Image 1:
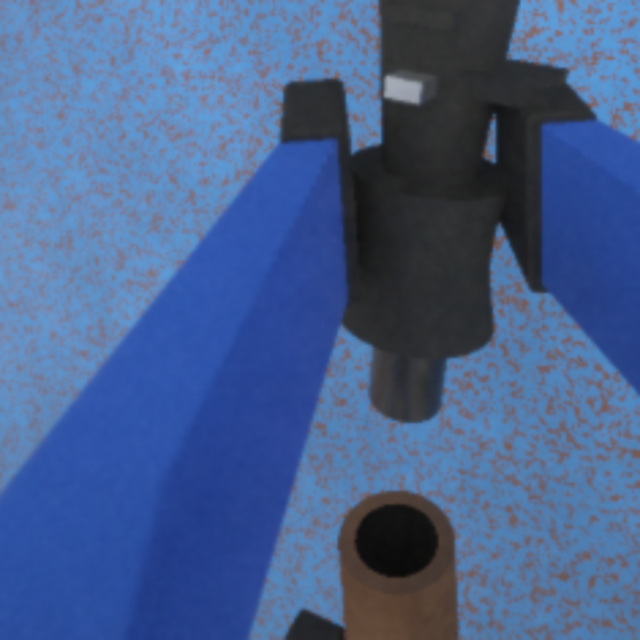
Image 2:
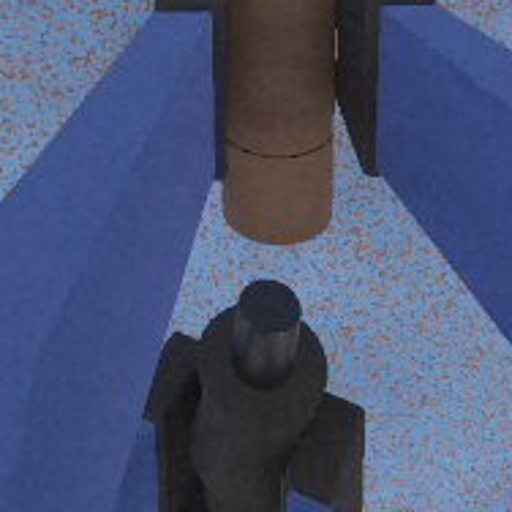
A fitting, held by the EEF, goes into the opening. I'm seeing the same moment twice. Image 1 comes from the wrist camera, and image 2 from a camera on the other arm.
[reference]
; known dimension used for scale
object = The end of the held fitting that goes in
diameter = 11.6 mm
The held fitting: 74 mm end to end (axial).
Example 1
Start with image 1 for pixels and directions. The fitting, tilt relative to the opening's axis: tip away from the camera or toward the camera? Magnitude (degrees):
7 degrees toward
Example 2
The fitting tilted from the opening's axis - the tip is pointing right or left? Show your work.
Tip at (404, 400)
50 mm back along its center line: (438, 89)
If it were straight, that would be at (389, 99)
The difference has a component of 51.3 px right
At about 6.9 px/mm, that's 51.3 / 6.9 = 7.4 mm
Its rear end leans asin(7.4 / 50) = 9° that way, so its tip points left
Answer: Left
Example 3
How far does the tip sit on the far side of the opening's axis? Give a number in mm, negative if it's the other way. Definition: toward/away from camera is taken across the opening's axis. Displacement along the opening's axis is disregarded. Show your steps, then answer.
Image 1: tip at (404, 400), opening at (396, 538)
Image 2: tip at (269, 305), opening at (276, 207)
Let g be the gap along the axis, d the offset away from image 1's camera, and s the offset to the right in image 1
s ≈ 2.5 mm
In image 1 it looks 17.9 mm out along the axis: 0.68 g + 0.74 d - 0.01 s = 17.9
In image 2 it looks 16.1 mm out along the axis: 0.81 g - 0.56 d - 0.19 s = 16.1
Solving: g = 22.8 mm, d = 3.3 mm
Answer: +3.3
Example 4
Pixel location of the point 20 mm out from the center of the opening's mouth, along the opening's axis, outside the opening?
(390, 432)
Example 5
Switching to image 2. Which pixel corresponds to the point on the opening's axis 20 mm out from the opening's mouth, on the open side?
(276, 308)
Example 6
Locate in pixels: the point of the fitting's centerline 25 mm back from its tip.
(256, 398)
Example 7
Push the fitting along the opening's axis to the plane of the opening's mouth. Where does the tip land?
(269, 192)
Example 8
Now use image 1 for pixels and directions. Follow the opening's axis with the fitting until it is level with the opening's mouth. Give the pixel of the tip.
(410, 520)
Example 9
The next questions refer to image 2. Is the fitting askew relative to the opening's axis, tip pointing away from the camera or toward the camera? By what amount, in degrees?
9 degrees toward
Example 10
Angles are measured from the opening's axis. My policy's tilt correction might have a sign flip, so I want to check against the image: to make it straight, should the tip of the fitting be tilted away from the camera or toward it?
The tip should be tilted away from the camera.
